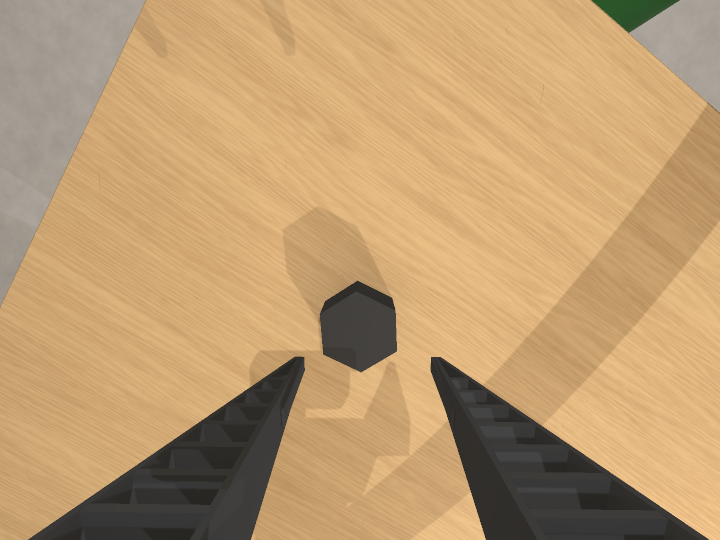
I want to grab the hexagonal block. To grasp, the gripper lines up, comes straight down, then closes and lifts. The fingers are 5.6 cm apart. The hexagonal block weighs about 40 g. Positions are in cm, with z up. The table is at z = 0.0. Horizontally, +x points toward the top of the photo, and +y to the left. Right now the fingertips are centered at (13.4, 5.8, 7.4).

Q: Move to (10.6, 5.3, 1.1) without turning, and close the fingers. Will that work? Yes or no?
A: No

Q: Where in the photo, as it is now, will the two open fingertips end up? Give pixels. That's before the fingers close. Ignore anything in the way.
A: (333, 355) and (418, 355)

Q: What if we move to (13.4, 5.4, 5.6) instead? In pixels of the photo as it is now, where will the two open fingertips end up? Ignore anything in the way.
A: (319, 345) and (431, 345)

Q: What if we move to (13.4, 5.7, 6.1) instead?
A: (312, 350) and (428, 350)

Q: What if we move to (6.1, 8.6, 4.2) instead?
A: (273, 449) and (367, 450)
